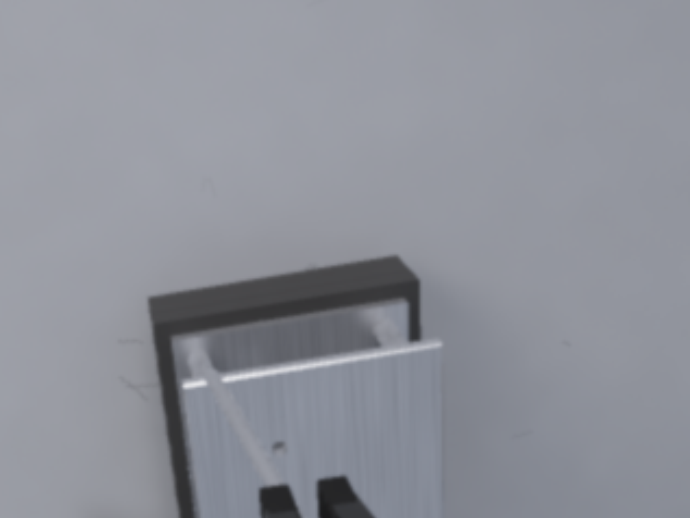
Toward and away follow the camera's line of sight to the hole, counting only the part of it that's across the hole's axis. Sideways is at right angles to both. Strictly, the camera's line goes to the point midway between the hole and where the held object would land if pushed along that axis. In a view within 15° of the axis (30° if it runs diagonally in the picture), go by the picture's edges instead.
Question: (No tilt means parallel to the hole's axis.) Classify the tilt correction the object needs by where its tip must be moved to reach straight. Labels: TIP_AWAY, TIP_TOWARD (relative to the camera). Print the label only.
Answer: TIP_AWAY
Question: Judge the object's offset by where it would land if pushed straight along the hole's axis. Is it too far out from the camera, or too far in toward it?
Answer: Too far in toward the camera, 28 mm.
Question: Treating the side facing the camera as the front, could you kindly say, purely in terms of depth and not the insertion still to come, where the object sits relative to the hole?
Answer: In front of it
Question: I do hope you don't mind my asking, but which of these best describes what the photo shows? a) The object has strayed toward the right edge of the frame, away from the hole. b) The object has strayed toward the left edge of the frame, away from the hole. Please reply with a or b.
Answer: b
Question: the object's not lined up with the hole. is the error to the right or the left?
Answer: to the left
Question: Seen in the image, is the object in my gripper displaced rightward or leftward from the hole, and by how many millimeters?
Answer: Leftward, 9 mm
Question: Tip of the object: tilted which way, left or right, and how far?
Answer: 6.3° to the left
